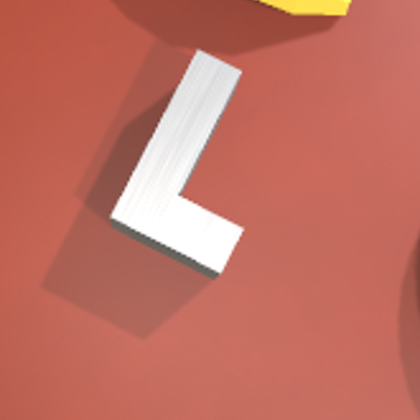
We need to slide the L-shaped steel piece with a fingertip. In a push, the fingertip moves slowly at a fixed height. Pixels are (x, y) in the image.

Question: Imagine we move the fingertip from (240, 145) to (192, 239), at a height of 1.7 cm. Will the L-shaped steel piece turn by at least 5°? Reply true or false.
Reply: true
